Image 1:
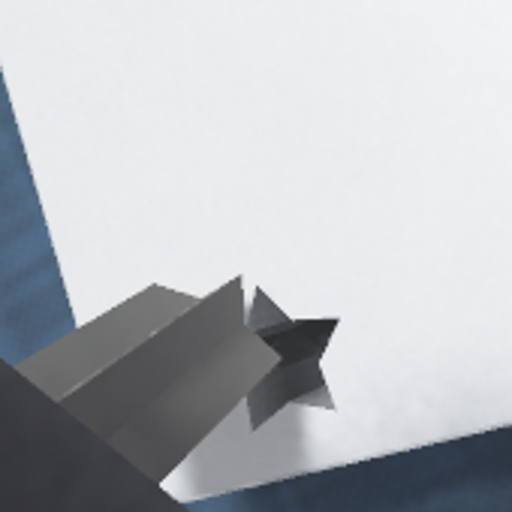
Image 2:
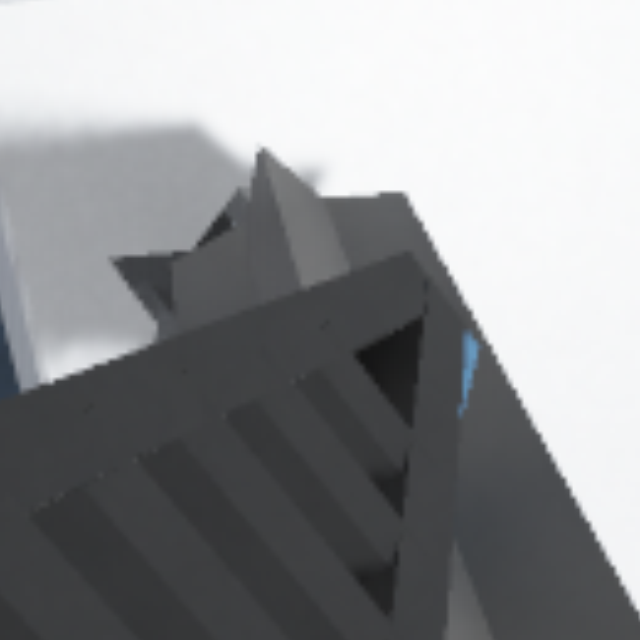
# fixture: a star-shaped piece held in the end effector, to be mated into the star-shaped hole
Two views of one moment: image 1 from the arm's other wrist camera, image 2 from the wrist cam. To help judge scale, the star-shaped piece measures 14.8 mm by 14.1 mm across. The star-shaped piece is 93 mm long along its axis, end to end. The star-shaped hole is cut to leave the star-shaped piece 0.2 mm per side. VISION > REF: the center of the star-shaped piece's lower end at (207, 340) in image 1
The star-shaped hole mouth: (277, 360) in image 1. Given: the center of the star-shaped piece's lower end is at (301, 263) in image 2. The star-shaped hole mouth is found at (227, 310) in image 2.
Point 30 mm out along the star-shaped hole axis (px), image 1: (174, 399)
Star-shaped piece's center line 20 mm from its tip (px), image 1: (144, 391)
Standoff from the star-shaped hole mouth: 8.2 mm
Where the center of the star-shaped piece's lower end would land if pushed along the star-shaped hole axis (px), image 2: (275, 240)
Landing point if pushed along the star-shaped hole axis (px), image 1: (233, 333)

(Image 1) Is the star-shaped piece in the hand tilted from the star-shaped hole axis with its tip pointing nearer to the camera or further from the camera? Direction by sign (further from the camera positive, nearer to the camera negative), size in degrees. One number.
+1

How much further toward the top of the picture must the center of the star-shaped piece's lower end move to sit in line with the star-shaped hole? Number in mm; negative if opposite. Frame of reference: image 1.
-4.1

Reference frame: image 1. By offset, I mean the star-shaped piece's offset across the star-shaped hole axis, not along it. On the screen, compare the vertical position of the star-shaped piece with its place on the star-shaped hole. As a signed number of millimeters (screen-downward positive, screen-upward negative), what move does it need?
+4.1 mm

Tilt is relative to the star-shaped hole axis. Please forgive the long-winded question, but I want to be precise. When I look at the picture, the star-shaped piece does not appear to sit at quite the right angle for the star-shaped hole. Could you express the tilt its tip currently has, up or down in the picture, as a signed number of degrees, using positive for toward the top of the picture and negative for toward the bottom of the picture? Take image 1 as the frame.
+8°

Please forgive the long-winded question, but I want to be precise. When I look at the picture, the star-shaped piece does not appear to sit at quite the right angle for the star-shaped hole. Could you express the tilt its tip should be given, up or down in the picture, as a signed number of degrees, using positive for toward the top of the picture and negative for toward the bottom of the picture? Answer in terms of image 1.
-8°

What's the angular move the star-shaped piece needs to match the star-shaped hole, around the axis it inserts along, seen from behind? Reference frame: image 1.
26 degrees clockwise

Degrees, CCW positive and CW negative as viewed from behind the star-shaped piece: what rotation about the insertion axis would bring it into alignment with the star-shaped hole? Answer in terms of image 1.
-26°

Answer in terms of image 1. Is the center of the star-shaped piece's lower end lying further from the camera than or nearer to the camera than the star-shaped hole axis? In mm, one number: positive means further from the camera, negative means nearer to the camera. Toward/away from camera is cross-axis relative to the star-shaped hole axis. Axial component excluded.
+3.7

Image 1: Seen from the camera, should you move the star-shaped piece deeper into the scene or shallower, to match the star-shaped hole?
Shallower
